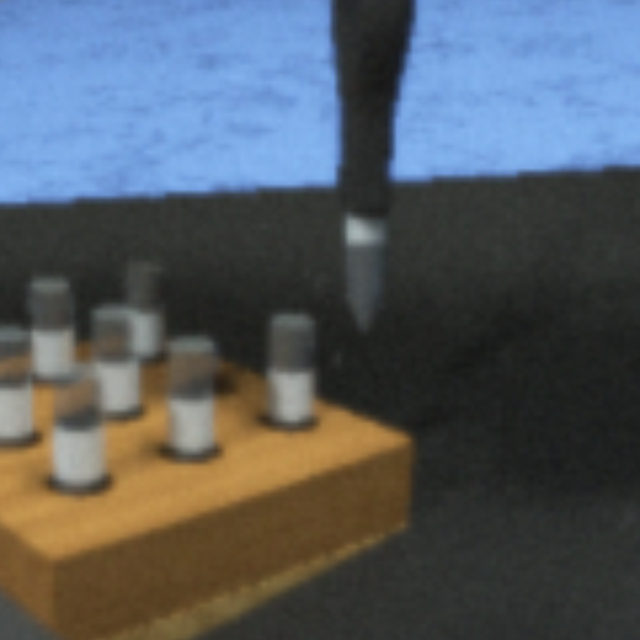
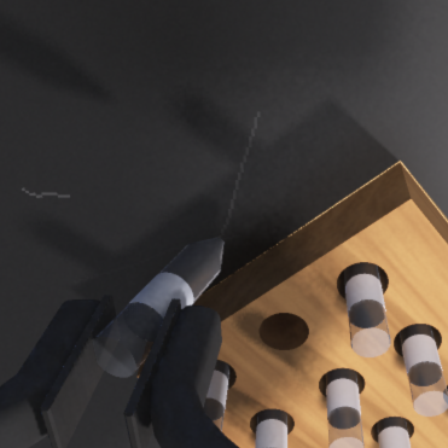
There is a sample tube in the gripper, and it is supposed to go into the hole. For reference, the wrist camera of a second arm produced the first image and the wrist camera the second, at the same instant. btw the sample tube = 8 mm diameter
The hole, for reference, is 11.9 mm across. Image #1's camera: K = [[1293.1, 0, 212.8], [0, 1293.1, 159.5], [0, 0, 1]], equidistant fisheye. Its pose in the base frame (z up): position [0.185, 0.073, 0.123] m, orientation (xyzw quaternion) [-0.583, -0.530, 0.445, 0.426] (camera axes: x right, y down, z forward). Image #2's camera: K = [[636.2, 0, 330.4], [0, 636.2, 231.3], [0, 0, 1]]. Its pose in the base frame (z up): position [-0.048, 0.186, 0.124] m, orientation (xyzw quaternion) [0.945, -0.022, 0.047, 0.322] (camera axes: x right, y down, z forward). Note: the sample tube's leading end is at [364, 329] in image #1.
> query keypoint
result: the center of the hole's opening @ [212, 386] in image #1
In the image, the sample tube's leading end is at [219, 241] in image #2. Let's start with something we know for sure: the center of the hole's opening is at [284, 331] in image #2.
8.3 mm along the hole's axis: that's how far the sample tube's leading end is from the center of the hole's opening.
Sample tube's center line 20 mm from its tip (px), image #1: [366, 233]
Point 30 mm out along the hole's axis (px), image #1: [214, 240]
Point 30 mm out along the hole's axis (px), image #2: [281, 434]
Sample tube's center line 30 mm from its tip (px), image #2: [133, 335]
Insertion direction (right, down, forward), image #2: [-0.04, -0.54, 0.84]
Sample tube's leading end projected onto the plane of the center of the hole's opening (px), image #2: [223, 219]
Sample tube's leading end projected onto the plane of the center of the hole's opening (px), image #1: [362, 367]

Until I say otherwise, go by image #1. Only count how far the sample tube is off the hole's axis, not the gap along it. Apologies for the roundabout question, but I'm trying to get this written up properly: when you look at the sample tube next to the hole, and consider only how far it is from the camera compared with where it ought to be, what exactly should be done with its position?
Move it closer to the camera

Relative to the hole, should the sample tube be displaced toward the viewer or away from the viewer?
Toward the viewer

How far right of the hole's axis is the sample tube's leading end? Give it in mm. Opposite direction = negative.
30.5

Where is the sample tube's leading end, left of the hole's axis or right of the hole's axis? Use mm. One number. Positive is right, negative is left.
30.5

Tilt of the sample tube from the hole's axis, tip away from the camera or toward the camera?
Toward

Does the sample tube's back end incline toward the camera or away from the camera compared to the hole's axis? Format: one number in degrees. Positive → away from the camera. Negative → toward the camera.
21

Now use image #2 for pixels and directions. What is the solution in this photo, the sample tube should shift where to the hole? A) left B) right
B
